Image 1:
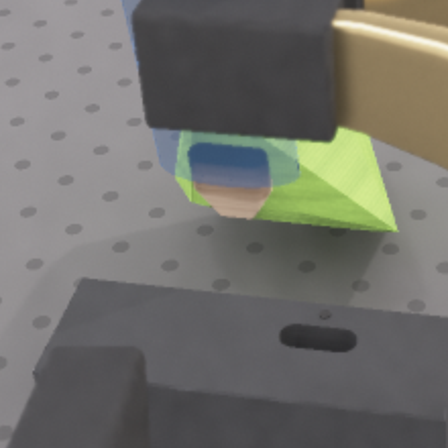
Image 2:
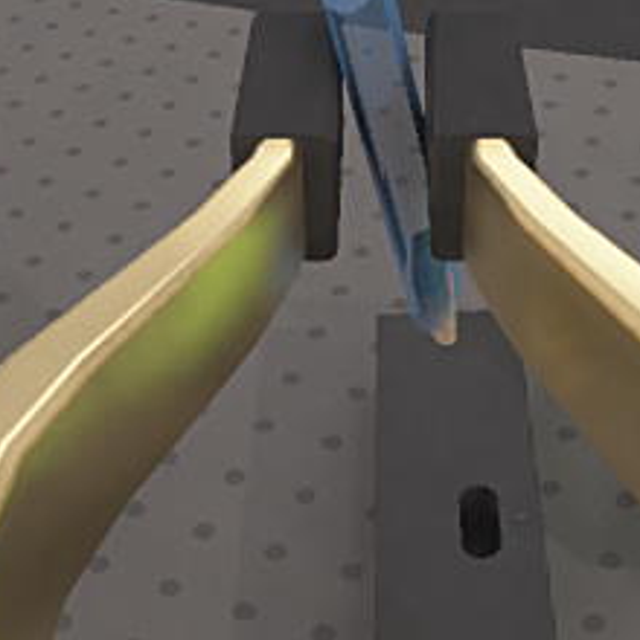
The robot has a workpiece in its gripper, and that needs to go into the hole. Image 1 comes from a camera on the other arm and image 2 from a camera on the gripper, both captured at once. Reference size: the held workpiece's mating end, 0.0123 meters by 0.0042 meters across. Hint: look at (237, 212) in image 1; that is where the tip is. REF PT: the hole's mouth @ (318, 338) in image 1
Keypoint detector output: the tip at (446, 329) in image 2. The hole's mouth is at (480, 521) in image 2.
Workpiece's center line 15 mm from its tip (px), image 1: (225, 145)
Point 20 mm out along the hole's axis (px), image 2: (481, 433)
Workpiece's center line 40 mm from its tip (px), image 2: (383, 89)
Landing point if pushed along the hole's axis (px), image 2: (447, 468)
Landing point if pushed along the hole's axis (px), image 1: (252, 348)
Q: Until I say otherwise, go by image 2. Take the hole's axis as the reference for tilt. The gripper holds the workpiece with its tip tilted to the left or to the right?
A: The tip is tilted to the right.
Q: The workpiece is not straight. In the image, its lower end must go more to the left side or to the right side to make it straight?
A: left
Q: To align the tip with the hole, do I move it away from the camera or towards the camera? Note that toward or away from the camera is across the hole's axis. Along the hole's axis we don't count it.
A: Towards
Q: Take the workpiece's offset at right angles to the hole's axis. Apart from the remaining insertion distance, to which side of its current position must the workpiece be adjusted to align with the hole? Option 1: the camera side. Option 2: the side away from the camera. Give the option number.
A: 1
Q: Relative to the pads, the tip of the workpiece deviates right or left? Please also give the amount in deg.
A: Right, 12°
